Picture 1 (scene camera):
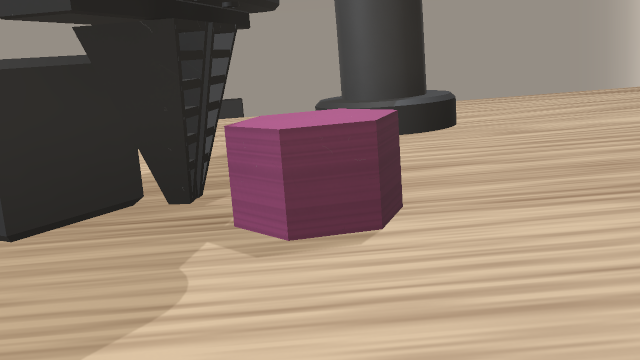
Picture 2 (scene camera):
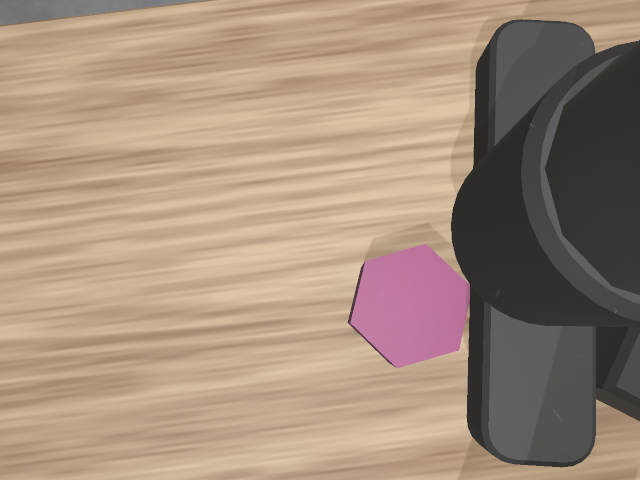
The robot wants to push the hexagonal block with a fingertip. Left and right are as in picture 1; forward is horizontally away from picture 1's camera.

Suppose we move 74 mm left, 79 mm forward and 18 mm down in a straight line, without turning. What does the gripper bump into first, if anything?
The mallet
